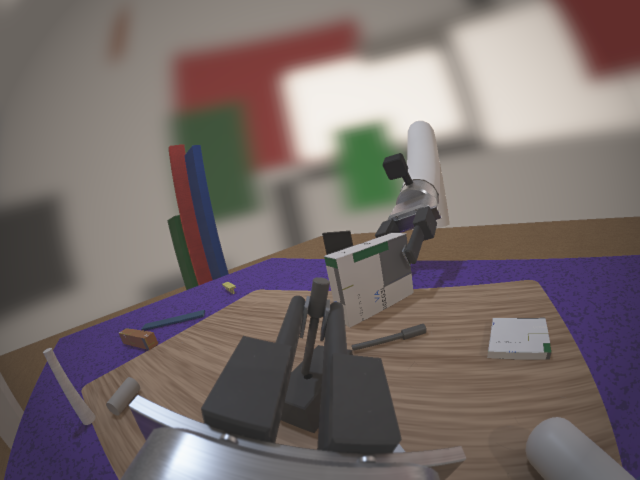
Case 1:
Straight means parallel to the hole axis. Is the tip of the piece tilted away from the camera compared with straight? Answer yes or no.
yes

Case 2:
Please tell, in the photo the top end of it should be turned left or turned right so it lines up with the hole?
left

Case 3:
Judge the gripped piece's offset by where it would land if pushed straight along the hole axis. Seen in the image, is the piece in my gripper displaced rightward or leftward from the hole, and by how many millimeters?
Leftward, 1.1 mm

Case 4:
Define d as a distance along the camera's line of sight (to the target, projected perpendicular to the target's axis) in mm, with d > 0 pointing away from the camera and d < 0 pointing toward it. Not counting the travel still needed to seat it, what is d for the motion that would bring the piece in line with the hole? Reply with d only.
-4.0
